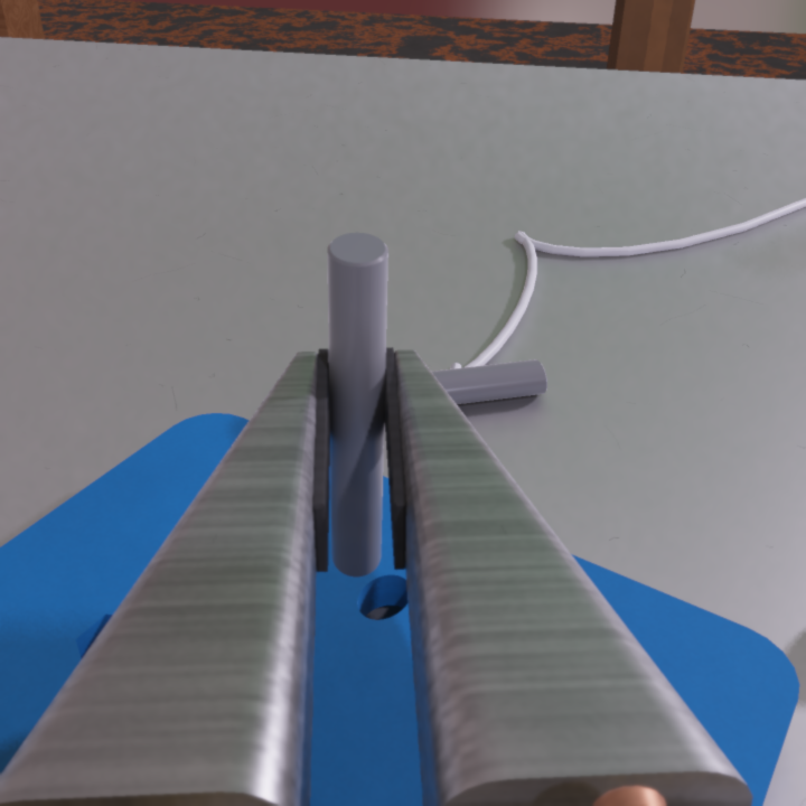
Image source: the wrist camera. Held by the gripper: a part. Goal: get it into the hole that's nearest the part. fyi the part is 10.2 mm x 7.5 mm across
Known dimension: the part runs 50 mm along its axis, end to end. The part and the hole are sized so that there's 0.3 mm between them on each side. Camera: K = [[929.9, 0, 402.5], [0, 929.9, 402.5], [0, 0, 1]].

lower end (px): (356, 555)
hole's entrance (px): (384, 596)
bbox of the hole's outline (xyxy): [357, 574, 411, 619]
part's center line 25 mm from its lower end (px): (357, 418)
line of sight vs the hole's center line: 43°
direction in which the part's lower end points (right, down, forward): [-0.03, 0.84, 0.54]
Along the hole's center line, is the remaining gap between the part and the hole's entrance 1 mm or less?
no
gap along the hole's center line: 15.8 mm
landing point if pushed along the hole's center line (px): (357, 626)
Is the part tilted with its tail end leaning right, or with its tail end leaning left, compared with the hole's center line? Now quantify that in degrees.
1° right
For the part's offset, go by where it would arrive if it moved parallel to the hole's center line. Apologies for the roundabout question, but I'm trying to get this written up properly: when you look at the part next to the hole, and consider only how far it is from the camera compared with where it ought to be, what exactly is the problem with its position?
It's too close to the camera
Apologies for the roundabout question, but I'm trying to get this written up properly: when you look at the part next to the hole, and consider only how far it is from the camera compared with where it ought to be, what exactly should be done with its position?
Move it farther from the camera
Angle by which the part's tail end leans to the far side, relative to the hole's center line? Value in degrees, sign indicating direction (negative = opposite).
3
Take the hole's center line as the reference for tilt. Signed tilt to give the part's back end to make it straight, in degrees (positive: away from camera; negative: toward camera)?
-3°
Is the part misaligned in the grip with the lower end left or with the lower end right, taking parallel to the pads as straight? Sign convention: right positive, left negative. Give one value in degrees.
-1
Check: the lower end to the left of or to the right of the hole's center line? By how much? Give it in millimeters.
4.4 mm left
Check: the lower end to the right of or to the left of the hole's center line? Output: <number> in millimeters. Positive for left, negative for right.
4.4
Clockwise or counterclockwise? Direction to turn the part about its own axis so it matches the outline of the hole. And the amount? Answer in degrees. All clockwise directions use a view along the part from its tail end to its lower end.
35° clockwise
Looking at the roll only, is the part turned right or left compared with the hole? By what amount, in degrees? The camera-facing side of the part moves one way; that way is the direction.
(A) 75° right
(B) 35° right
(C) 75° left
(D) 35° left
B
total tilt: 3°
